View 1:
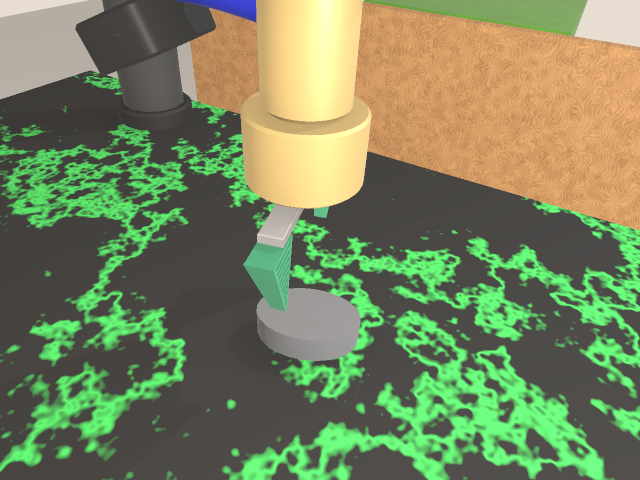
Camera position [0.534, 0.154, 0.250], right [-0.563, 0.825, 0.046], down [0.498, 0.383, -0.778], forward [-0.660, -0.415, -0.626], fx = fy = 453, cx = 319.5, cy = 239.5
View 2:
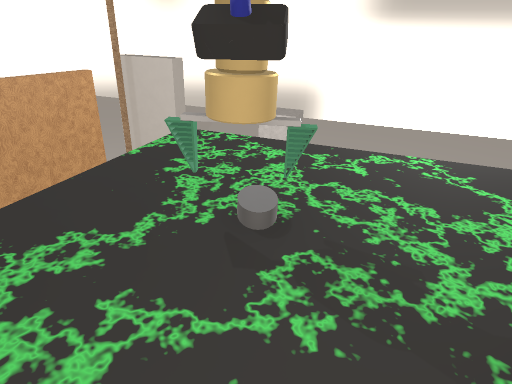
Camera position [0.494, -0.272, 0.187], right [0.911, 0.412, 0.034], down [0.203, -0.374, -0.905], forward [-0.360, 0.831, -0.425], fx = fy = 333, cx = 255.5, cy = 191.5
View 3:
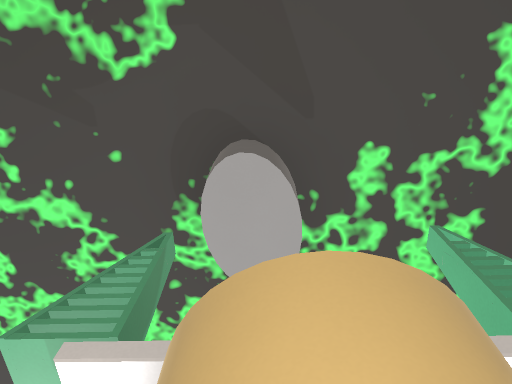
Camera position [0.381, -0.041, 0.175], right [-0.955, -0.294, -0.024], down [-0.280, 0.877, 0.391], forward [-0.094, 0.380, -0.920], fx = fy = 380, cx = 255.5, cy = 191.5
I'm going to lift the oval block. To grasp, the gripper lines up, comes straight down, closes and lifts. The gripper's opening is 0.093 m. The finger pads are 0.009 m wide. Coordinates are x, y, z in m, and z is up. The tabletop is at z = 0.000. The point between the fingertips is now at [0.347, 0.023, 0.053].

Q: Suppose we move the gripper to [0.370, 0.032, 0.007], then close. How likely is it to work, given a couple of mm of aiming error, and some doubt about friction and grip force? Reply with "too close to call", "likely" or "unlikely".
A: likely

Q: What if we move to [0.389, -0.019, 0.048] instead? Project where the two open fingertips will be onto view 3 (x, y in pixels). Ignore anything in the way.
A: [82, 96] and [364, 85]

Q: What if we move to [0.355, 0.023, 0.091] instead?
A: [117, 305] and [456, 299]

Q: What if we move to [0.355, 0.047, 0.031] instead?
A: [157, 257] and [367, 252]

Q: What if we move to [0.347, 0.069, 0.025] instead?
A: [167, 290] and [360, 286]

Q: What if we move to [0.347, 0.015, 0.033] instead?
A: [189, 202] and [417, 195]

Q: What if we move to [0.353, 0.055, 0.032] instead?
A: [157, 273] and [364, 268]
